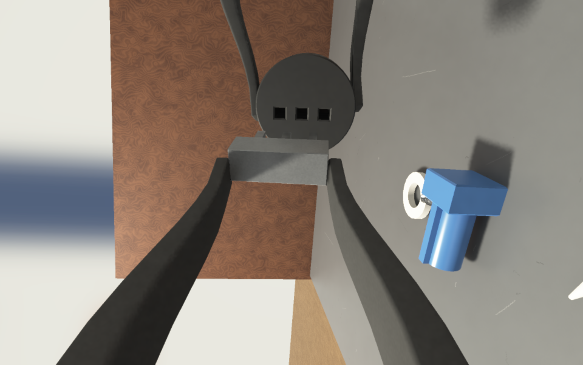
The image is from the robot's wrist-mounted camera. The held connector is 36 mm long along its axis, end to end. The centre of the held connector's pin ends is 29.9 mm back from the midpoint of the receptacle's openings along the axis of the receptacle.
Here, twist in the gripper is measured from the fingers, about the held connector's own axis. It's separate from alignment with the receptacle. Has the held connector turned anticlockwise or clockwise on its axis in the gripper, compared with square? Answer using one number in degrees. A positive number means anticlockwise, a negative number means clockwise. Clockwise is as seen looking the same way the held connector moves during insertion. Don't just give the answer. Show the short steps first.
Across its leading end, its midline runs from (258, 134) to (317, 136)
Square in the fingers, that would run from (258, 134) to (317, 136)
So it's rolled about 0°
Final answer: 0
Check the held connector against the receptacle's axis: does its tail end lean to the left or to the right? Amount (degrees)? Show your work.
Leading end at (287, 135)
30 mm back along its center line: (279, 161)
If it were straight, that would be at (280, 155)
The difference has a component of 1.5 px to the left
At about 2.59 px/mm, that's 1.5 / 2.59 = 0.6 mm
Its tail end leans asin(0.6 / 30) = 1° that way, so its leading end points to the right
Final answer: left, 1 degree
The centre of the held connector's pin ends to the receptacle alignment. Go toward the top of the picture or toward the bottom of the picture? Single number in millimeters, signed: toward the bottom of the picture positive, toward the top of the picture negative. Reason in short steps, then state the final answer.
Leading end at (287, 135), receptacle at (302, 113)
Gap along the axis ≈ 29.9 mm
Pushed straight in, it lands at (291, 121)
Its miss has a component of 8.1 px toward the bottom of the picture
Scale that way ≈ 1.84 px/mm
Offset = 8.1 / 1.84 = 4.4 mm
Final answer: -4.4
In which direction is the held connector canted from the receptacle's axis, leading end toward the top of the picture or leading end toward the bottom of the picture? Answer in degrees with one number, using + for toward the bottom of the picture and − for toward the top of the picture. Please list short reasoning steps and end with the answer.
Leading end at (287, 135)
30 mm back along its center line: (279, 161)
If it were straight, that would be at (280, 155)
The difference has a component of 6.9 px toward the bottom of the picture
At about 2.48 px/mm, that's 6.9 / 2.48 = 2.8 mm
Its tail end leans asin(2.8 / 30) = 5° that way, so its leading end points toward the top of the picture
Final answer: -5
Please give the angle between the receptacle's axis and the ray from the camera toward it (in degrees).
11 degrees
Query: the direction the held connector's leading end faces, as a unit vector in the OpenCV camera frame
[0.09, -0.46, 0.88]
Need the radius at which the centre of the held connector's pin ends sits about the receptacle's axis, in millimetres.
7.0 mm
